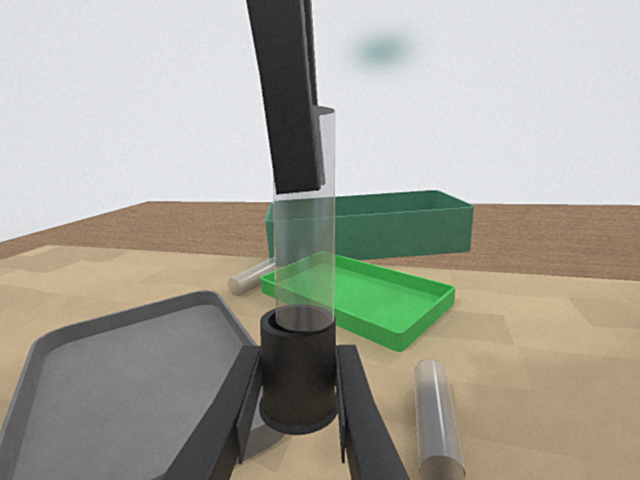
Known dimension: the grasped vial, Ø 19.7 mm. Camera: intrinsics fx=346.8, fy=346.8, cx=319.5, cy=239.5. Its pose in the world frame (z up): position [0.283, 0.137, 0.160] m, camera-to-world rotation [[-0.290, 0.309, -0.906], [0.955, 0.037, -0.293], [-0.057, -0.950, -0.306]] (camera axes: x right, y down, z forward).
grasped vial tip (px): (305, 320)
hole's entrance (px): (298, 319)
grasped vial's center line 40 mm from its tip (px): (304, 204)
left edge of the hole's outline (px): (268, 319)
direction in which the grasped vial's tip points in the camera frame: [0.00, 0.98, 0.19]
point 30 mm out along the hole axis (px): (296, 234)
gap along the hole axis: 0.3 mm
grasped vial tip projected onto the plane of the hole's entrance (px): (305, 321)
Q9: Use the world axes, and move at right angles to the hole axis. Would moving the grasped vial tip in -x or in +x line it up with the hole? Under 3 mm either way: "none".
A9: none
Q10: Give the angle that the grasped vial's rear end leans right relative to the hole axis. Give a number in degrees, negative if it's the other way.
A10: 0.1
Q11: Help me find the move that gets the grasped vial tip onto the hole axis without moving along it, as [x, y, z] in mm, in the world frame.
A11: [-1.2, -3.1, -0.1]
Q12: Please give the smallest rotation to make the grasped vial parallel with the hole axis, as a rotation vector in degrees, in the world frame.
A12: [0, 1, 0]
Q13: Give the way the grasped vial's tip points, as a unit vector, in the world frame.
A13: [0.13, -0.02, -0.99]
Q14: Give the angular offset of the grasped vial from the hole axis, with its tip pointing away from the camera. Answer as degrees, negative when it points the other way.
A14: -0.9
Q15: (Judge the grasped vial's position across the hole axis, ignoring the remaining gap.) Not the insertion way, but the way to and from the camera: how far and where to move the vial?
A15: 2.2 mm farther from the camera
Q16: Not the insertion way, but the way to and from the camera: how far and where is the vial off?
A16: 2.2 mm too close to the camera
